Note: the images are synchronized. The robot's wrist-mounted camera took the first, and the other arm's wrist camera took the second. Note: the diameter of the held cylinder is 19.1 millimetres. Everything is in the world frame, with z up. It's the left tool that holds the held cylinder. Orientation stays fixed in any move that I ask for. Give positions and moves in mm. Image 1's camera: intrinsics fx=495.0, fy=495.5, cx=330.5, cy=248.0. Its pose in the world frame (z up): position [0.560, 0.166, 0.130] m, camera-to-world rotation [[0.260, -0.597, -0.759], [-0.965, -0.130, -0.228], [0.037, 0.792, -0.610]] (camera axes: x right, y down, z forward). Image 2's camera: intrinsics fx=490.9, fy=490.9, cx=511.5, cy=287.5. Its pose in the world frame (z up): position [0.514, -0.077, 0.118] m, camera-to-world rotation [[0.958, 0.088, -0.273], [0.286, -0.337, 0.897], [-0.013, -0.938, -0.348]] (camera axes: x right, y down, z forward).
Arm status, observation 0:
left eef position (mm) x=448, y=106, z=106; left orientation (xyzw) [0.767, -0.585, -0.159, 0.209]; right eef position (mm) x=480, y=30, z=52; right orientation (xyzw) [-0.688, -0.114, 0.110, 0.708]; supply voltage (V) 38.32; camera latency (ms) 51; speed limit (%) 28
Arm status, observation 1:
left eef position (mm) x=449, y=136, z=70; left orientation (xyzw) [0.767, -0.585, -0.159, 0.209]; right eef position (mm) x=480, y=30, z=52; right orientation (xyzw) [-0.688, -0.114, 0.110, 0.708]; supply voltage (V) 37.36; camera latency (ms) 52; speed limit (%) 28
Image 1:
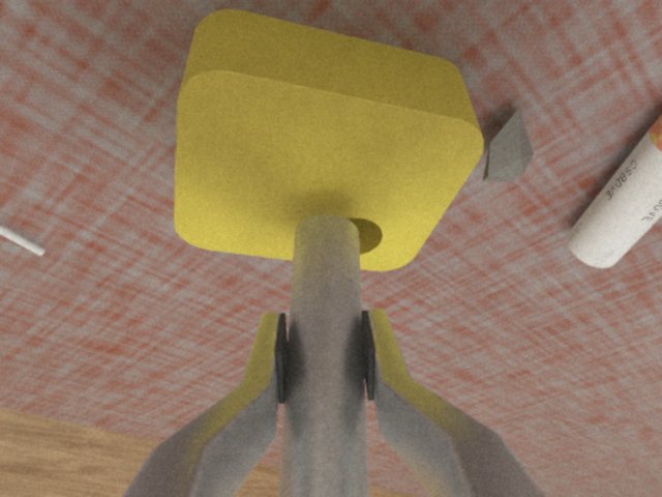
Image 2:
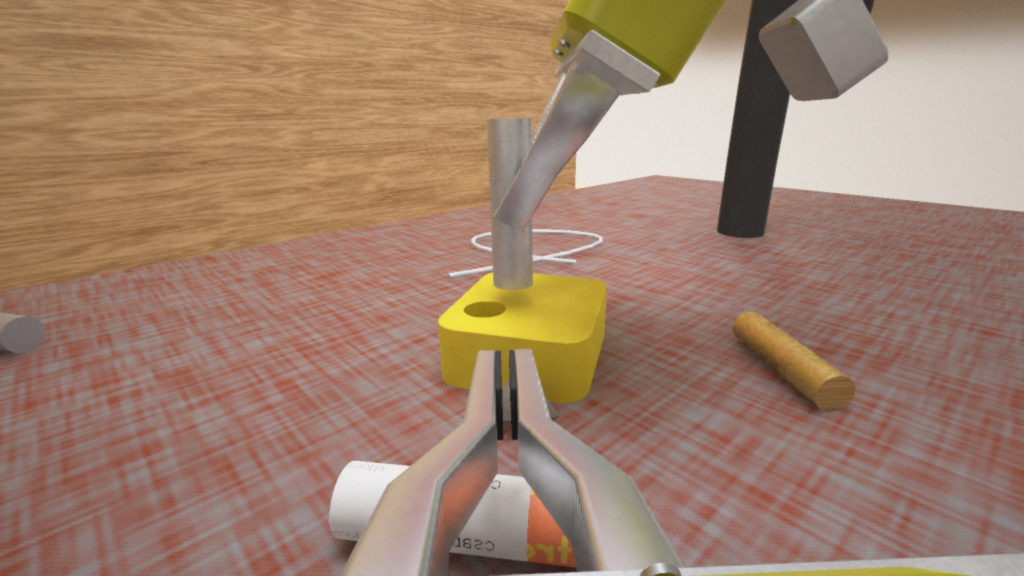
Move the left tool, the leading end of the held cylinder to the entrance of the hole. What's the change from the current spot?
x=-11, y=-12, z=-10

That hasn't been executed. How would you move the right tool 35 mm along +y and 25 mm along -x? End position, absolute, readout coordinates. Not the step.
x=455, y=65, z=52
